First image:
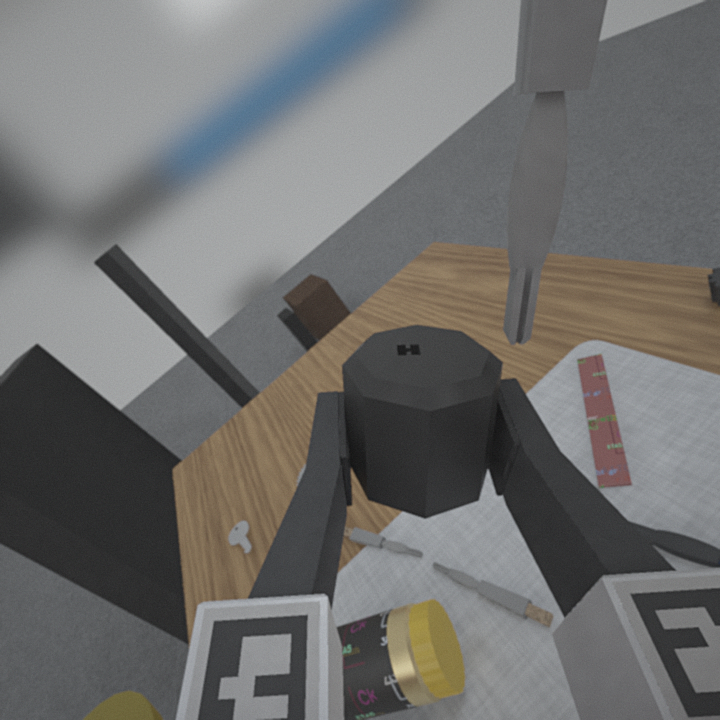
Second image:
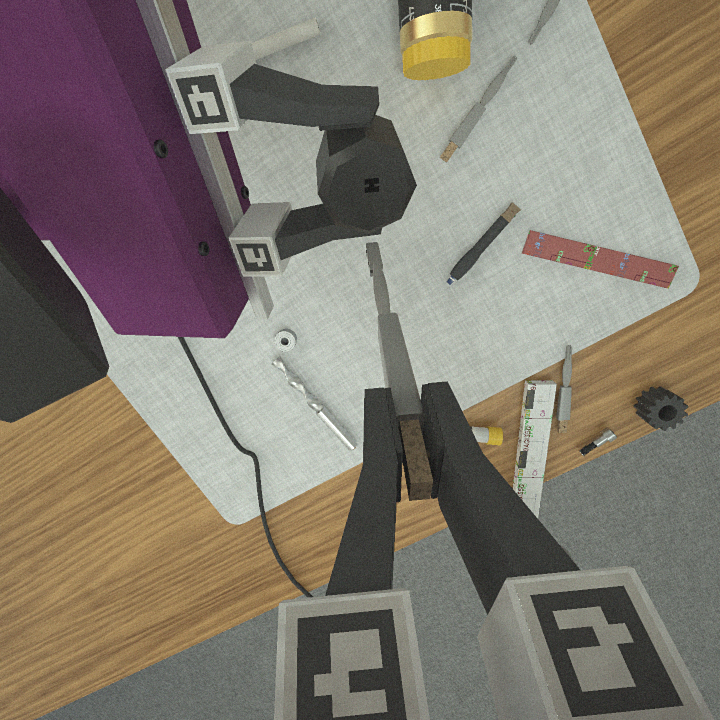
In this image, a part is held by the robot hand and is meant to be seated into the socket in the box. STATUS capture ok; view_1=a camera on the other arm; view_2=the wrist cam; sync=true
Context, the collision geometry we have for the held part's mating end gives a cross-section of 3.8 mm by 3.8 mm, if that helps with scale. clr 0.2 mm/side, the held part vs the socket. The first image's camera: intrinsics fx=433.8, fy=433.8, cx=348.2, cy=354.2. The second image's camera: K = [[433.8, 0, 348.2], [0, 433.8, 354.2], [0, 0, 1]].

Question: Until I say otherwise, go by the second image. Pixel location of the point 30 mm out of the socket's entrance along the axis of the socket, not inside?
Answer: (385, 241)
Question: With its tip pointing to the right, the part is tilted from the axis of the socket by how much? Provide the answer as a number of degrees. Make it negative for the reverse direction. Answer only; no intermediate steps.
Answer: 0
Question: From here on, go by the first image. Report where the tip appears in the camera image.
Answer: (515, 341)
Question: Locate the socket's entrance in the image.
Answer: (408, 349)
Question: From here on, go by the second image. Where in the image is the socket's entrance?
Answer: (371, 185)
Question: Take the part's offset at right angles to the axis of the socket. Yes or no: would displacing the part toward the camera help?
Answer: Yes
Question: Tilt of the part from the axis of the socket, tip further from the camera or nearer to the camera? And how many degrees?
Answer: 0 deg
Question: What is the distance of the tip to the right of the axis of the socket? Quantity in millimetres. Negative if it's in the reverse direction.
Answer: -4
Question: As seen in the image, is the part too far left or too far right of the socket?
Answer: Too far left
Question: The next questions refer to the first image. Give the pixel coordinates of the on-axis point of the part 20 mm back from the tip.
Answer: (531, 229)
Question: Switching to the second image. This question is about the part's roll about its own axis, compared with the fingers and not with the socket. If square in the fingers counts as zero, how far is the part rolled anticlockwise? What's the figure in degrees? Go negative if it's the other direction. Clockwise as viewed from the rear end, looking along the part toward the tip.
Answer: 0
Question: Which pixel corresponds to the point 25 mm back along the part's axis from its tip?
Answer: (381, 293)
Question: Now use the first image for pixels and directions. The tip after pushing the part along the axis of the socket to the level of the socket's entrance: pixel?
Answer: (514, 349)
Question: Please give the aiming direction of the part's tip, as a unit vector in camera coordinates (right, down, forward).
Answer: [0.06, 0.88, 0.48]
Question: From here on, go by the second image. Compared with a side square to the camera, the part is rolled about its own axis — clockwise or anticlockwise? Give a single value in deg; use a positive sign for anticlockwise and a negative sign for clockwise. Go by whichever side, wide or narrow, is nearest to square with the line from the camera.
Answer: -9
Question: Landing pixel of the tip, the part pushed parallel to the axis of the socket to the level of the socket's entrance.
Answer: (370, 242)
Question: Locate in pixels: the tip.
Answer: (371, 245)
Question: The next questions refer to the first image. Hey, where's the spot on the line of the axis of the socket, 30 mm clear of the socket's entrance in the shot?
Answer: (411, 176)
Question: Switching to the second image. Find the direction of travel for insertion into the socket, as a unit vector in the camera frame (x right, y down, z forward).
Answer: [-0.08, -0.72, 0.69]
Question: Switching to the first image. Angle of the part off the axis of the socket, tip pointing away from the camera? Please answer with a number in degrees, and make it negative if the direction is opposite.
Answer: 0
